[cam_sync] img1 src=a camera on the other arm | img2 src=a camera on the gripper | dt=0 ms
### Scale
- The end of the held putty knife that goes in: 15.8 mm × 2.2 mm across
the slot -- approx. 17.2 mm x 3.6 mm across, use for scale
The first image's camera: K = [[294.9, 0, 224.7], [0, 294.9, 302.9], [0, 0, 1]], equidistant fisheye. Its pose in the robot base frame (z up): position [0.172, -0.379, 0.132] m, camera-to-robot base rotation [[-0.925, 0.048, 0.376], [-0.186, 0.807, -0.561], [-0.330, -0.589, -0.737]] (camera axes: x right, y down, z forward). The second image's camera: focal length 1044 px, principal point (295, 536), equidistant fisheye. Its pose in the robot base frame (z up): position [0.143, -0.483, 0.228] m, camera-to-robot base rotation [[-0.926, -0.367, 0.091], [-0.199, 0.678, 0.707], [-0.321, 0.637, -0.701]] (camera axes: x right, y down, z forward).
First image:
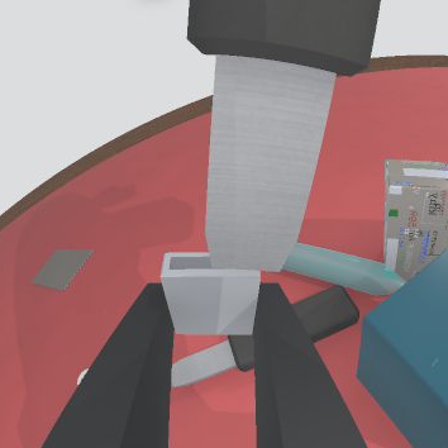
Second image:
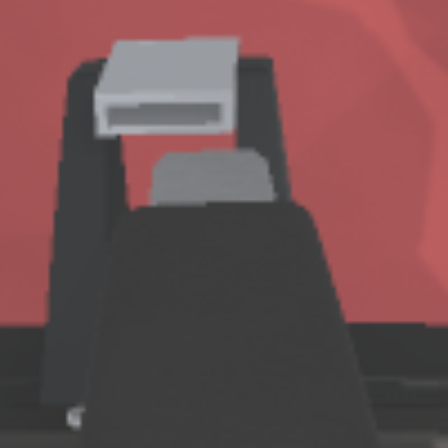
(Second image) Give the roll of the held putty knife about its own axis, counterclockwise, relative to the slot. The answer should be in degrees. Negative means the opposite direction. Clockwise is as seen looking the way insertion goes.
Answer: 0
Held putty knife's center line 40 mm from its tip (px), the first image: (280, 35)
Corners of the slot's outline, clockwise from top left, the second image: (105, 105), (221, 102), (221, 124), (107, 126)
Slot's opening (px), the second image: (163, 114)
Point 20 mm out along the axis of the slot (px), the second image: (148, 173)
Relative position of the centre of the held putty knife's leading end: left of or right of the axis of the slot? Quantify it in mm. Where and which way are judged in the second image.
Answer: Right, 7.8 mm
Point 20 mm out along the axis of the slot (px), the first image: (206, 179)
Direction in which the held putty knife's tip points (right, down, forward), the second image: [-0.09, -0.61, 0.79]
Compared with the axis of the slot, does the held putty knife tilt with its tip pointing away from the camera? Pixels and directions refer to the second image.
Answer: Yes
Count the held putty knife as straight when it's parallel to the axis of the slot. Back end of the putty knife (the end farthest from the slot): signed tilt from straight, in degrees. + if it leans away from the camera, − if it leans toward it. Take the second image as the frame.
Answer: -9°
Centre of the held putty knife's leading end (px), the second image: (209, 154)
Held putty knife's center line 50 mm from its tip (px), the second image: (217, 291)
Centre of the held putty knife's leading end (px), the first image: (246, 268)
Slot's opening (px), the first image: (210, 262)
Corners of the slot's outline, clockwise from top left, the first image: (170, 257), (251, 256), (252, 269), (168, 269)
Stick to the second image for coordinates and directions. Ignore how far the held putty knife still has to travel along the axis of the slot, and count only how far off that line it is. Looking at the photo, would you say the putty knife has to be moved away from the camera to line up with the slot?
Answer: No
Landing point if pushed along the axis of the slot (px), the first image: (244, 281)
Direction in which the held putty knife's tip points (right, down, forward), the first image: [-0.08, 0.69, 0.72]
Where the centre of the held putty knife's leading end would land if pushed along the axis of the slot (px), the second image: (211, 143)
